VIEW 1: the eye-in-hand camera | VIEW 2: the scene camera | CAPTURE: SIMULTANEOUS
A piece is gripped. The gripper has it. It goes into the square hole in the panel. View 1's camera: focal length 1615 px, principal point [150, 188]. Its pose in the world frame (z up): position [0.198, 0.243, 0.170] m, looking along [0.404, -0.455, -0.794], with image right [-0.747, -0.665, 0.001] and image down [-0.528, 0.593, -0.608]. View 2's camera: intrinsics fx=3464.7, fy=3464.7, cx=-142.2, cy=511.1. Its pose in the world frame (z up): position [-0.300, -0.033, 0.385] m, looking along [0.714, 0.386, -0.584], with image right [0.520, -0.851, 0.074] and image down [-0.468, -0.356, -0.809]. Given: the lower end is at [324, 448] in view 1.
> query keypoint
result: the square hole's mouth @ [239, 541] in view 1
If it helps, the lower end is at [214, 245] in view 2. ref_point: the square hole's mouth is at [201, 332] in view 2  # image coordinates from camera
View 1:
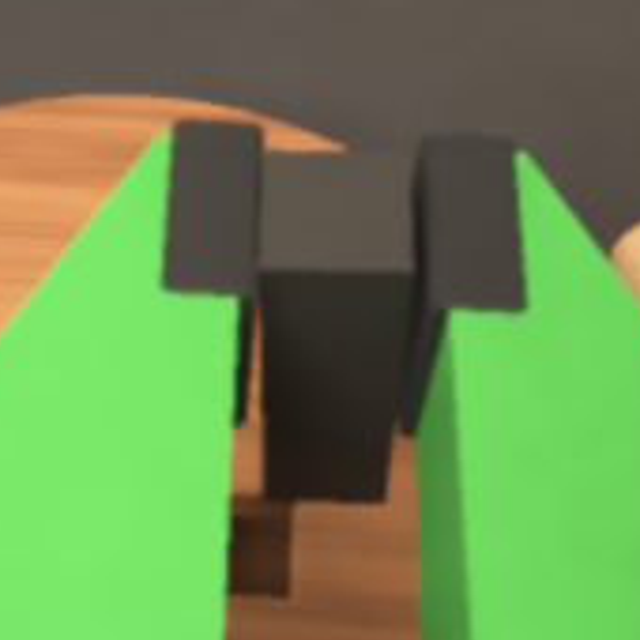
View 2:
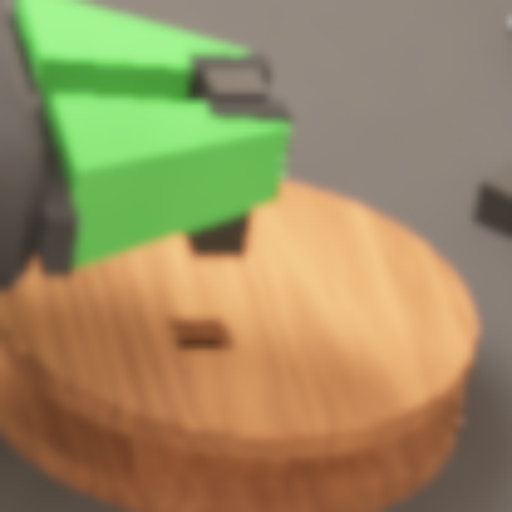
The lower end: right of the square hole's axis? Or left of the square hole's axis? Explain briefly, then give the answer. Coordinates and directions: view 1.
Lower end at [324, 448], square hole at [239, 541]
Gap along the axis ≈ 23.9 mm
Pushed straight in, it lands at [303, 565]
Its miss has a component of 66.4 px right
Scale that way ≈ 10.21 px/mm
Offset = 66.4 / 10.21 = 6.5 mm
Answer: Right
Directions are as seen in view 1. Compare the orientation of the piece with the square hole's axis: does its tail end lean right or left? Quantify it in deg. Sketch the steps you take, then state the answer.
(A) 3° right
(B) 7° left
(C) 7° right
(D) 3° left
Lower end at [324, 448]
30 mm back along its center line: [333, 246]
If it were straight, that would be at [360, 246]
The difference has a component of 26.0 px left
At about 14.07 px/mm, that's 26.0 / 14.07 = 1.8 mm
Its tail end leans asin(1.8 / 30) = 3° that way, so its lower end points right
Answer: D
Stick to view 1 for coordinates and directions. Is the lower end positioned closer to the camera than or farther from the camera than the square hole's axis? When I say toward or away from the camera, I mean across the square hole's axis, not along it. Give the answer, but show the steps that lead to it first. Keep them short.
View 1: lower end at [324, 448], square hole at [239, 541]
View 2: lower end at [214, 245], square hole at [201, 332]
Let g be the gap along the axis, d the offset away from view 1's camera, and s the offset to the right in view 1
s ≈ 6.5 mm
In view 1 it looks 8.7 mm out along the axis: 0.43 g + 0.9 d - 0.04 s = 8.7
In view 2 it looks 16.7 mm out along the axis: 0.85 g + 0.09 d - 0.52 s = 16.7
Solving: g = 23.8 mm, d = -1.4 mm
Answer: Closer
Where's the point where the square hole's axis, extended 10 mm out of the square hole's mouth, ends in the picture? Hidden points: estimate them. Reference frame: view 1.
[244, 495]
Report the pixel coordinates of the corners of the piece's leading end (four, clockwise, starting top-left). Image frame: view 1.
[265, 394], [383, 397], [386, 505], [262, 501]
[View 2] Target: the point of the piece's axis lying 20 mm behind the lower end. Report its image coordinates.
[226, 150]
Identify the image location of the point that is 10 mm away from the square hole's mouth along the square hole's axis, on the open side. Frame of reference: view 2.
[208, 288]
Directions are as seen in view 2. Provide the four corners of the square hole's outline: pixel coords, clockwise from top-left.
[169, 316], [223, 317], [234, 347], [179, 347]
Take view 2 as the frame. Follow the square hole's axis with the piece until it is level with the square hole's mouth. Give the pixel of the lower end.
[197, 349]
